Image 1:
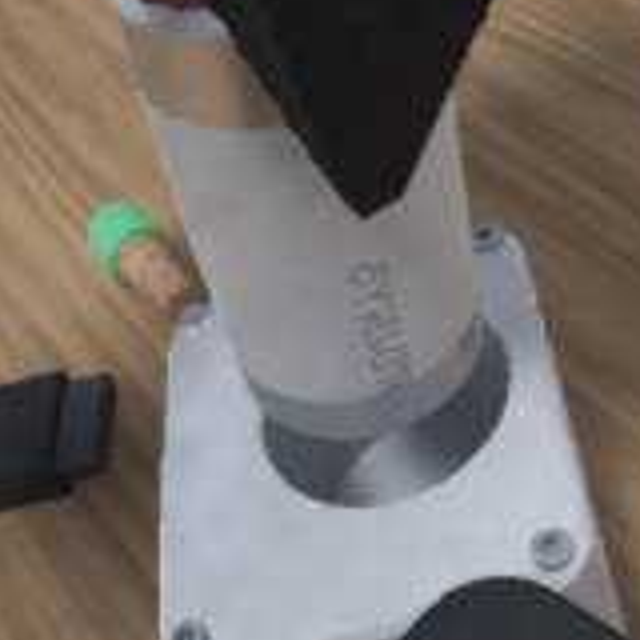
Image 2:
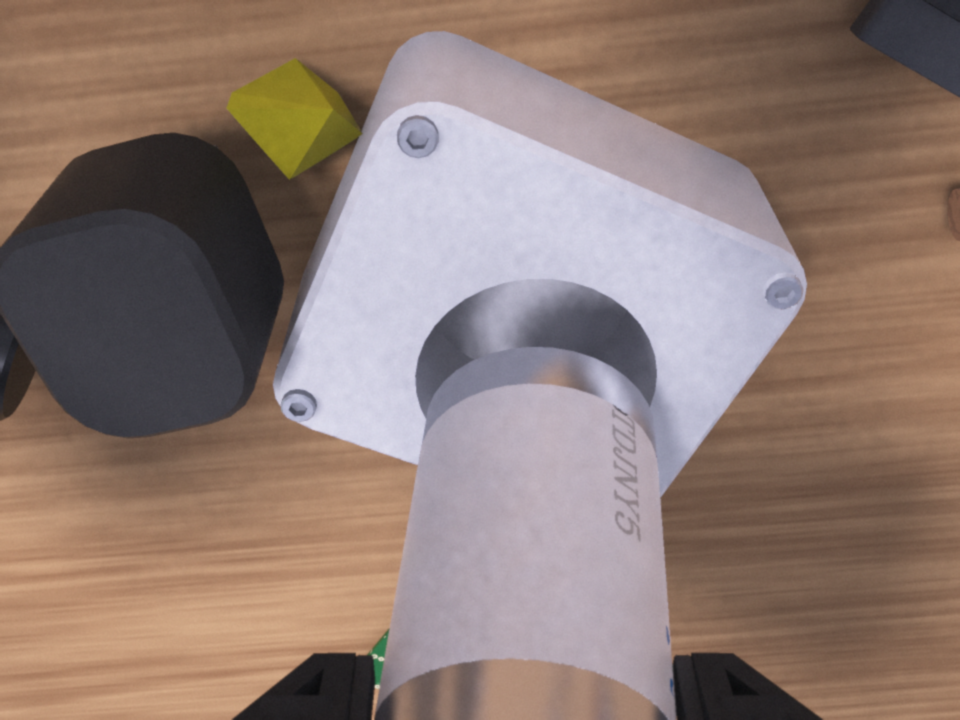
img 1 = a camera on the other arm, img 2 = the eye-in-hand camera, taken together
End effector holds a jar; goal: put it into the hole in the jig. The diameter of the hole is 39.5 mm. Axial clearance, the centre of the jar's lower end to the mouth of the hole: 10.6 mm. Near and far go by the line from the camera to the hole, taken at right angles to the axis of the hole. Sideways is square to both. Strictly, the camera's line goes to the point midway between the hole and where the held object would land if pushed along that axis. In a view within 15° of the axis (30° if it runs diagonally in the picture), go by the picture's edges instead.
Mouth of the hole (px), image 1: (382, 394)
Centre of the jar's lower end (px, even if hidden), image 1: (362, 346)
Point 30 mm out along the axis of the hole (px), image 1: (316, 251)
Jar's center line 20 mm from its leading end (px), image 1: (335, 245)
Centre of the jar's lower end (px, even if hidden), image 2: (539, 425)
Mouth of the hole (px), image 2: (535, 383)
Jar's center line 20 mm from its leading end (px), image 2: (534, 524)
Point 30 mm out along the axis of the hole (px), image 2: (545, 509)
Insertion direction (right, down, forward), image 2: [0.00, -0.57, 0.82]
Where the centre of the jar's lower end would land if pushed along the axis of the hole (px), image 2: (536, 385)
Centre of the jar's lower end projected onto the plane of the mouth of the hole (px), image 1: (384, 392)
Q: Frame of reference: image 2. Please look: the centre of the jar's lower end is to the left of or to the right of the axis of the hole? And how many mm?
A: 0.1 mm right
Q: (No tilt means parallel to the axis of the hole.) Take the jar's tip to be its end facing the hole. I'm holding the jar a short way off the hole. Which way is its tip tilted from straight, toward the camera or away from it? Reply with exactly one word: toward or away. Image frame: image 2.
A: toward
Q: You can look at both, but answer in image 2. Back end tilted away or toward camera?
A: away
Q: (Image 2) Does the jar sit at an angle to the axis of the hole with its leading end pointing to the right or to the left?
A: Right
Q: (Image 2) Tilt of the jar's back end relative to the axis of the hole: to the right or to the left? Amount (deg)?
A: 5.1° left
